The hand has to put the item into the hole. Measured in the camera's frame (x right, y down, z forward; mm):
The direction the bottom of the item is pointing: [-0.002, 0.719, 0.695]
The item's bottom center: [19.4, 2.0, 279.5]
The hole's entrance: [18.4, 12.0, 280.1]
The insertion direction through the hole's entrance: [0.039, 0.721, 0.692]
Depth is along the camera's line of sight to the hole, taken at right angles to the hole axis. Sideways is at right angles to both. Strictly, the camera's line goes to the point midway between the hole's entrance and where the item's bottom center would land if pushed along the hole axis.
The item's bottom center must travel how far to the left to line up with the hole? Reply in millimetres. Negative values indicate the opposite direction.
1.0
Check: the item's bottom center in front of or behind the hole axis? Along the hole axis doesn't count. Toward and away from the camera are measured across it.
Behind
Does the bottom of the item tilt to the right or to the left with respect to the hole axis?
Left
